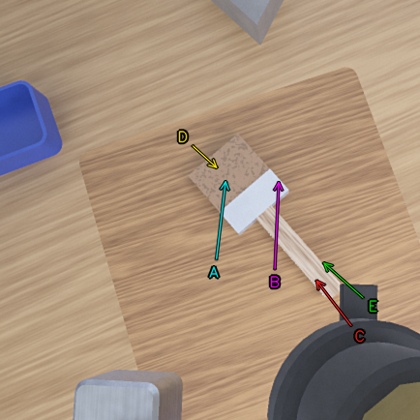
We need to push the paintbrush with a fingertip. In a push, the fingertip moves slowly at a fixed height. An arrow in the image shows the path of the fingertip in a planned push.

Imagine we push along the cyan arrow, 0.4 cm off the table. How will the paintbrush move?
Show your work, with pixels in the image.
The push goes from [216, 259] to [225, 181].
In the image, it goes mostly up.
The center of mass is at [259, 207].
The push's line passes left of the center of mass.
Pushing up, left of the center of mass, turns it clockwise.
Answer: It slides, and turns clockwise by about 20° (seen from above).
